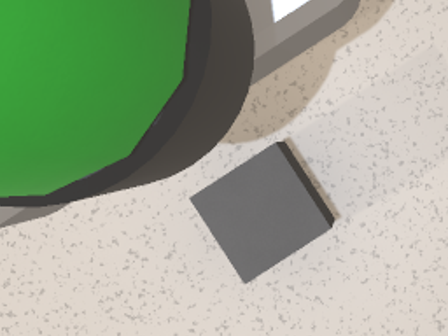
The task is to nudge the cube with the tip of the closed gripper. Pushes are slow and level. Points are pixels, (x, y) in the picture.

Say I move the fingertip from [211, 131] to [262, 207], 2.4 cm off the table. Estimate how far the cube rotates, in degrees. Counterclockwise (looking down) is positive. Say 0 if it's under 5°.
0
